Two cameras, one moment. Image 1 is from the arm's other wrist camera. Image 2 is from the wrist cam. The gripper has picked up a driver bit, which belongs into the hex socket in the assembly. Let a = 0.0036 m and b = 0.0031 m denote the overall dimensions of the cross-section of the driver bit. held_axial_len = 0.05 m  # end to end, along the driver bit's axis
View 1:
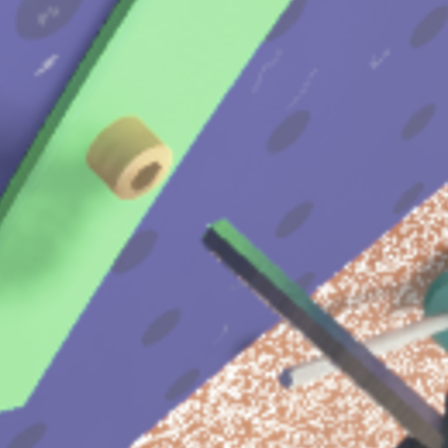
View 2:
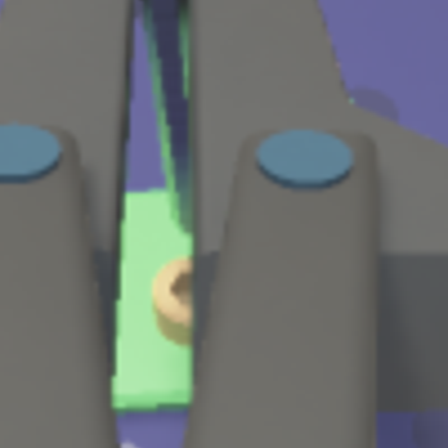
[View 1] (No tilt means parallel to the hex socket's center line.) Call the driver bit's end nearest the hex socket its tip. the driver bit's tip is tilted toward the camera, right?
no

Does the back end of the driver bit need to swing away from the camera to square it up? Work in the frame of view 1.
Yes

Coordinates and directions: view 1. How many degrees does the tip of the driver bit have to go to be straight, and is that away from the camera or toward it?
2°, toward the camera

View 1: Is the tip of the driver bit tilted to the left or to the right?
The tip is tilted to the left.

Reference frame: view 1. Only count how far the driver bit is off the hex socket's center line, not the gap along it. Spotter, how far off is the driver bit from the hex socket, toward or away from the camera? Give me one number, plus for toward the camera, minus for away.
-2 mm

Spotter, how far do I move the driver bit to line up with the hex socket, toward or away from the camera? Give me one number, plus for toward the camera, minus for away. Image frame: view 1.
+2 mm

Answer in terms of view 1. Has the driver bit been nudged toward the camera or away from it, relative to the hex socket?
Away from it

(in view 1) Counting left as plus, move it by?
1 mm
